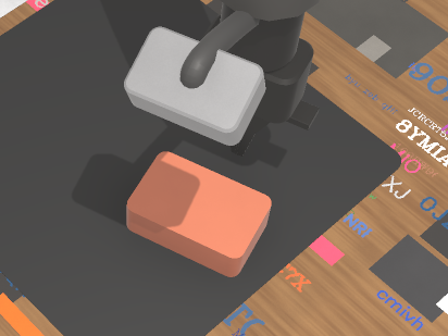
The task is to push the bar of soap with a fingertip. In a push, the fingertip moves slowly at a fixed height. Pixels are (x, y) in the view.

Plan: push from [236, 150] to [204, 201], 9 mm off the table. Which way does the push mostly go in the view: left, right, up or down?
down

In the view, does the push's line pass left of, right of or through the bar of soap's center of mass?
Through it

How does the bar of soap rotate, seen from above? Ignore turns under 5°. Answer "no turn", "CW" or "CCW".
no turn
